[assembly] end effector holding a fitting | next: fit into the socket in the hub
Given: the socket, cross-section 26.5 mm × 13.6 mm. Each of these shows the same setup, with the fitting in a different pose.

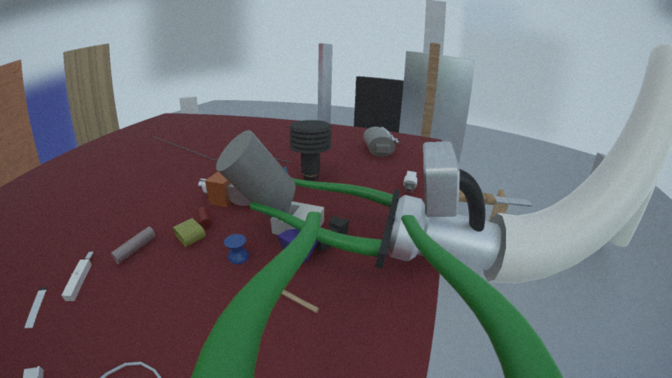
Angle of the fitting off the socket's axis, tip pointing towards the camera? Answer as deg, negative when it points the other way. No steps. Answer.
-14
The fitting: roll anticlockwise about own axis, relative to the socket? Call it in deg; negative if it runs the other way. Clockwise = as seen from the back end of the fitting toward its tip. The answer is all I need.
0
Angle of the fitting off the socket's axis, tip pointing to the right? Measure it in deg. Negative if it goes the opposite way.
32
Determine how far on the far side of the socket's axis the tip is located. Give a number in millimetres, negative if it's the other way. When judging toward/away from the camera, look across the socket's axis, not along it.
-4.5
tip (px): (286, 204)
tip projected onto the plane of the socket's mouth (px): (287, 213)

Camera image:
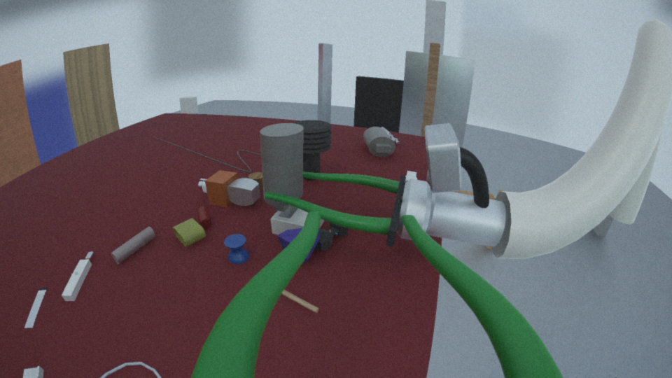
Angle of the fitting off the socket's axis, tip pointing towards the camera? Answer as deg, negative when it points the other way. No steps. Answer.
0
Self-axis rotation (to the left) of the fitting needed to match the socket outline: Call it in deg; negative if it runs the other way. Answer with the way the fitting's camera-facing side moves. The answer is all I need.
0
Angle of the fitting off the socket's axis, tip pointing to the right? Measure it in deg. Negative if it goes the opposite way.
-2
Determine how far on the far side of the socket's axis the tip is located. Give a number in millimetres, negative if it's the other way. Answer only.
3.1
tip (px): (284, 205)
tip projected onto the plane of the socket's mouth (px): (284, 209)
